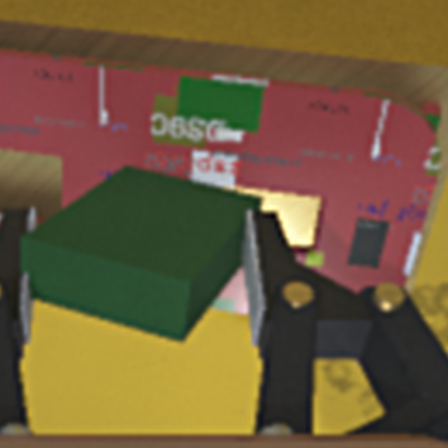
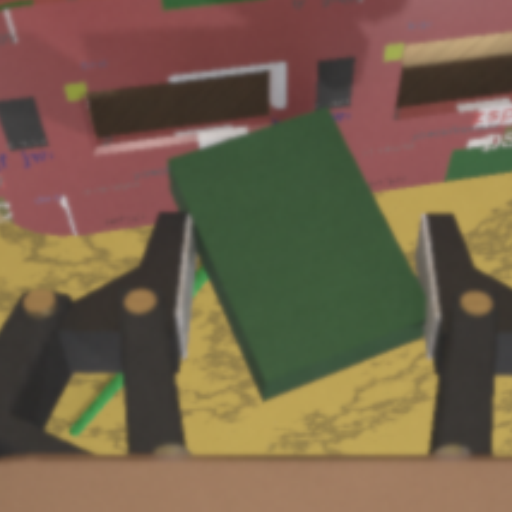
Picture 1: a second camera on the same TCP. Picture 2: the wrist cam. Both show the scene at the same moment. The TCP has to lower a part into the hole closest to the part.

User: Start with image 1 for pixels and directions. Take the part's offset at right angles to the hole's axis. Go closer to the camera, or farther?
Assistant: Farther.

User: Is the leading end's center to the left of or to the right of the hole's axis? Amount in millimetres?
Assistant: left, 10.8 mm

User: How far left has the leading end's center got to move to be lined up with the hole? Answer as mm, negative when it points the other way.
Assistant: -10.8

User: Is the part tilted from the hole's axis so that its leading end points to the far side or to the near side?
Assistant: far side

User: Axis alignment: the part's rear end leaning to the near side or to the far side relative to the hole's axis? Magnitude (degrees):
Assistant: near side, 9 degrees
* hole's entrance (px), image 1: [240, 217]
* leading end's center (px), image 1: [190, 206]
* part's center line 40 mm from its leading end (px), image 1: [108, 283]
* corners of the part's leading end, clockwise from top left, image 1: [125, 164], [264, 196], [255, 248], [121, 214]
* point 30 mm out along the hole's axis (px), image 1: [223, 303]
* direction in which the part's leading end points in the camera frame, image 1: [0.39, -0.43, 0.81]
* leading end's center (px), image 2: [248, 149]
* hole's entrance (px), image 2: [183, 112]
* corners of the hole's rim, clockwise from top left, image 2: [85, 97], [272, 73], [272, 127], [97, 150]
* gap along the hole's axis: 6.0 mm
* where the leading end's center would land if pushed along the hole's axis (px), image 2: [242, 125]
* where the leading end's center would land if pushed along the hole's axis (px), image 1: [194, 191]
